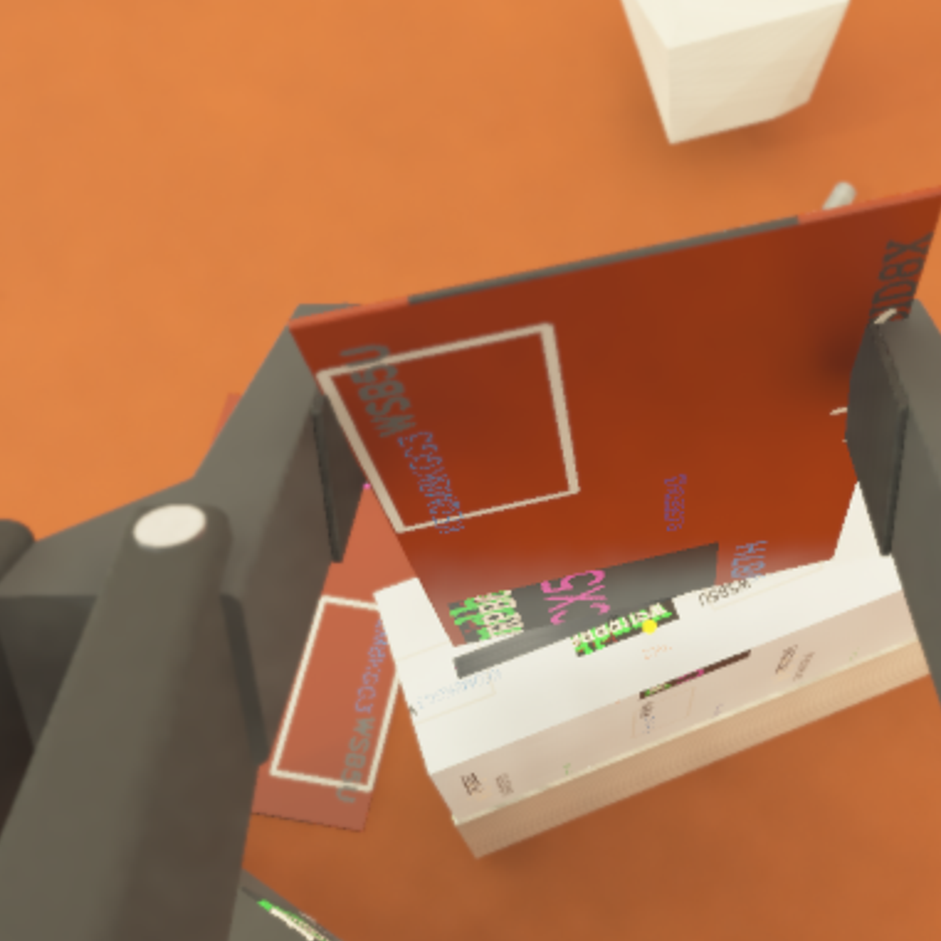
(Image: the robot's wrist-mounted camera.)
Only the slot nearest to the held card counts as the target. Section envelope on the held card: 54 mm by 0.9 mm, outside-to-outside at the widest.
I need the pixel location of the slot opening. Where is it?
(638, 600)

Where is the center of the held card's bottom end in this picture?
(645, 600)

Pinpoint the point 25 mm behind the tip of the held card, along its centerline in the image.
(641, 533)

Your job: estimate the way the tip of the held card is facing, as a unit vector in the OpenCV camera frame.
[0.03, 0.50, 0.87]

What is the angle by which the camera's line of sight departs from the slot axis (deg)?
18

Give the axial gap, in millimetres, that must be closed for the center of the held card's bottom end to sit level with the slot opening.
11 mm

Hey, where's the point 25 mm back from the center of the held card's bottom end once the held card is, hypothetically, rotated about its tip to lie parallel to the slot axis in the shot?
(650, 533)

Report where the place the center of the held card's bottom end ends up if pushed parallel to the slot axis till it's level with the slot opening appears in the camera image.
(643, 623)

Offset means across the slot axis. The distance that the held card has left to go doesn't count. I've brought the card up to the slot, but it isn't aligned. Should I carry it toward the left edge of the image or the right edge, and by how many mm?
The left edge, 1 mm

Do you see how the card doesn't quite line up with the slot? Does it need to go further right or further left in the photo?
It needs to go further left.

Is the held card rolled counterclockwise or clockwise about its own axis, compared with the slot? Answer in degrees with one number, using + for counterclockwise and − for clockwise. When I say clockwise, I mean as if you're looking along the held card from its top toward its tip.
-9

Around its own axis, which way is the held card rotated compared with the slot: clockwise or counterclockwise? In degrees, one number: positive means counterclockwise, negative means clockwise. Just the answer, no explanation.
-9

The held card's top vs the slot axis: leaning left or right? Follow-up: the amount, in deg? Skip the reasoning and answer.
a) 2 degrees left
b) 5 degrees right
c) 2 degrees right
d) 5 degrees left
a

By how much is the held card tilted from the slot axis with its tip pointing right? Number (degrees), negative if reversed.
2

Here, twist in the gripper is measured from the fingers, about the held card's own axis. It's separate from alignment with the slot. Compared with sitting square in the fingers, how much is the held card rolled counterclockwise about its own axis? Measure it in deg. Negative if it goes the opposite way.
12

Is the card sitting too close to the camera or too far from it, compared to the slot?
Too close

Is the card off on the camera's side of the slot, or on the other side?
the camera's side
